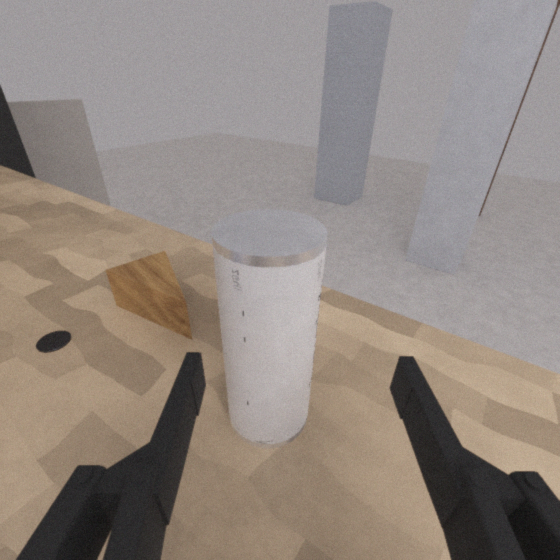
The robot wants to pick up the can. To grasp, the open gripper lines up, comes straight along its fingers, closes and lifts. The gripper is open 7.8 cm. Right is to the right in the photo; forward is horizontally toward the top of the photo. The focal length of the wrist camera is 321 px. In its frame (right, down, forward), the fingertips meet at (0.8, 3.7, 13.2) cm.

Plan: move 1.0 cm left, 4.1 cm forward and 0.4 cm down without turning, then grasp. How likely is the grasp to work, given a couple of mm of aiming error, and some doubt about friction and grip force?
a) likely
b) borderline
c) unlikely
a

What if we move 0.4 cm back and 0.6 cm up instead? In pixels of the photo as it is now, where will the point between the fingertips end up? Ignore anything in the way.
(300, 369)

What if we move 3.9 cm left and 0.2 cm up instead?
(203, 365)
